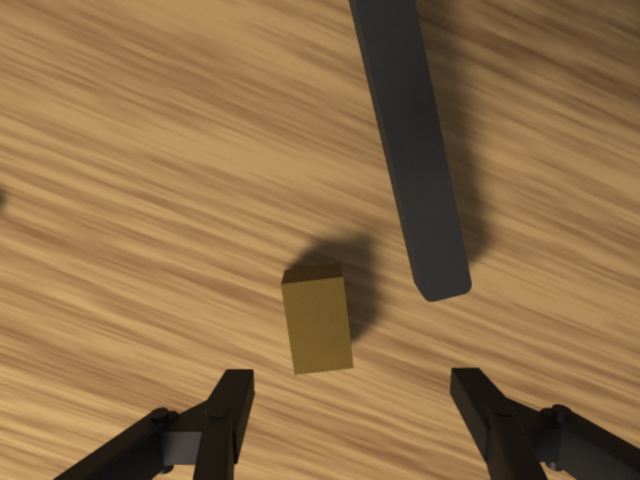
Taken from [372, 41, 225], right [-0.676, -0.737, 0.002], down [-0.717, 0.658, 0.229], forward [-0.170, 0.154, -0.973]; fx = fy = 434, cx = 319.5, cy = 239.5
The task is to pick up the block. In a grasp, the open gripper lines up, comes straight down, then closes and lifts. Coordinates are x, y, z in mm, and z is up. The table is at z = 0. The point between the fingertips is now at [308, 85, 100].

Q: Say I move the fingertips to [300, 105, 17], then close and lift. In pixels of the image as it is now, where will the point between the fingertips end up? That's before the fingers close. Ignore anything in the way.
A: [322, 328]

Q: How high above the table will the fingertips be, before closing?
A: 17 mm

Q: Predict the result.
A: It's held firmly, and lifts cleanly.

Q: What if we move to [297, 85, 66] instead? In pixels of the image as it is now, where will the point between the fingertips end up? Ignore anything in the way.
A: [365, 355]

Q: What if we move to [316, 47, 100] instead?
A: [428, 290]

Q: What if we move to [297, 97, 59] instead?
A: [341, 364]

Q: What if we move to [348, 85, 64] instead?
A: [276, 262]
